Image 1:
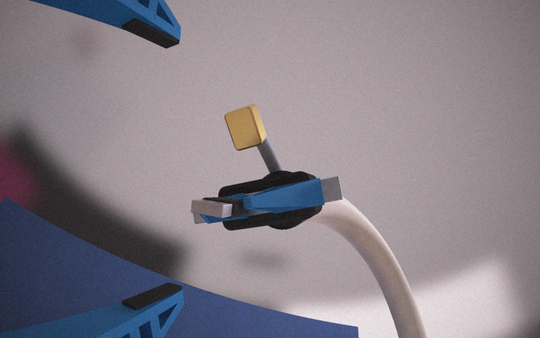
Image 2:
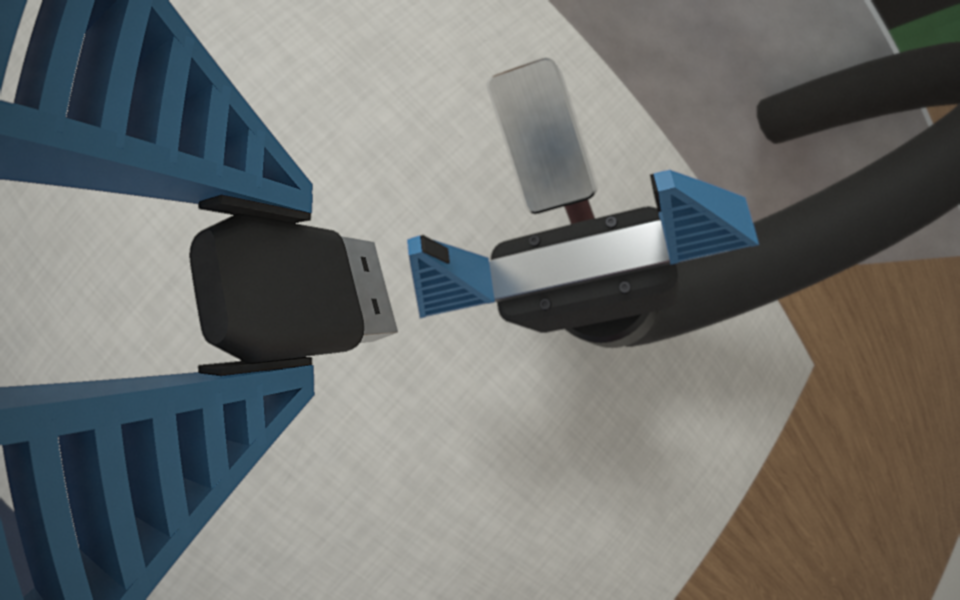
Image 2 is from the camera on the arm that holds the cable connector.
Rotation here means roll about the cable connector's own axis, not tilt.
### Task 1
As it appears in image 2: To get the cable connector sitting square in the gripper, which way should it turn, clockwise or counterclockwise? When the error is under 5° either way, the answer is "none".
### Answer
Clockwise
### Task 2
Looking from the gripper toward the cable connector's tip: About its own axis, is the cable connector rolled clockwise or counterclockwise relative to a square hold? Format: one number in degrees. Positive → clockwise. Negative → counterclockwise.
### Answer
-17
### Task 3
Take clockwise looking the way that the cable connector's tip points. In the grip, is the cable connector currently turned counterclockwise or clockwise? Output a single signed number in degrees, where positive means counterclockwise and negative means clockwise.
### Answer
+17
